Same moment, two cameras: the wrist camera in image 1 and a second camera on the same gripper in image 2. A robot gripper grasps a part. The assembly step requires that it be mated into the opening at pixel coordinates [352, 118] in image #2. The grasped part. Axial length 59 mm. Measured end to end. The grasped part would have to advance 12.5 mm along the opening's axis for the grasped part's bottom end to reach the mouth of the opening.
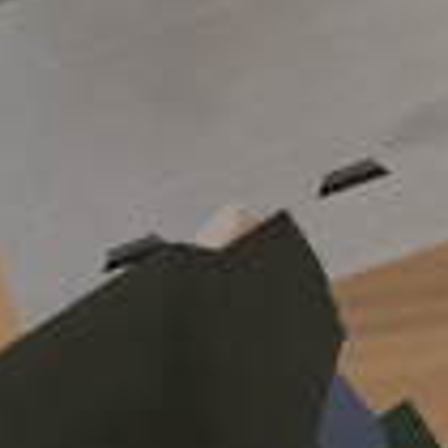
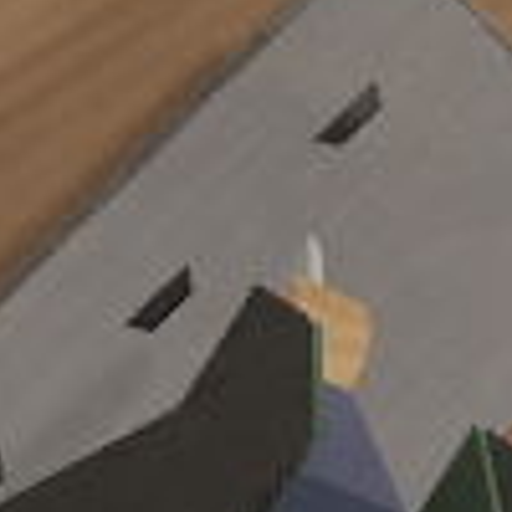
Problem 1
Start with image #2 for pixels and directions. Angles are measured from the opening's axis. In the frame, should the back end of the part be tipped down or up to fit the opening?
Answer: up

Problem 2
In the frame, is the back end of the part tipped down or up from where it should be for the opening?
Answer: down

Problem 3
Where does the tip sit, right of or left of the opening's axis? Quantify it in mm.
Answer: left, 4.5 mm

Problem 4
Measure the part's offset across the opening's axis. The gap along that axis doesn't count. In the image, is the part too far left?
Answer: Yes

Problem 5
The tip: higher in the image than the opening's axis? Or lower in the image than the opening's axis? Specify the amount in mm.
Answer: lower, 10.5 mm

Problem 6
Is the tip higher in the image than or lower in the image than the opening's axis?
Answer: lower

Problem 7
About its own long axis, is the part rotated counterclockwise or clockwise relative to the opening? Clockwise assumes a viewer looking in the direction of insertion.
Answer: counterclockwise

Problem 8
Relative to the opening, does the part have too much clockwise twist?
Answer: No.
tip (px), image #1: (218, 222)
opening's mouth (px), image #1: (135, 251)
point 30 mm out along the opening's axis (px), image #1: (134, 369)
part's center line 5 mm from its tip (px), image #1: (221, 236)
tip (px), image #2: (301, 270)
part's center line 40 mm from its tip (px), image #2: (299, 477)
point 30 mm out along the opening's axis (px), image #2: (352, 204)
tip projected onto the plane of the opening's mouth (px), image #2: (305, 230)
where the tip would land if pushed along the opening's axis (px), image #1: (213, 183)

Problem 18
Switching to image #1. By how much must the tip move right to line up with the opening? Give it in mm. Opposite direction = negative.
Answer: -9.0

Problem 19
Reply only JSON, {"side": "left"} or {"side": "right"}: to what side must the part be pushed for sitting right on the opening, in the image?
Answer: {"side": "left"}
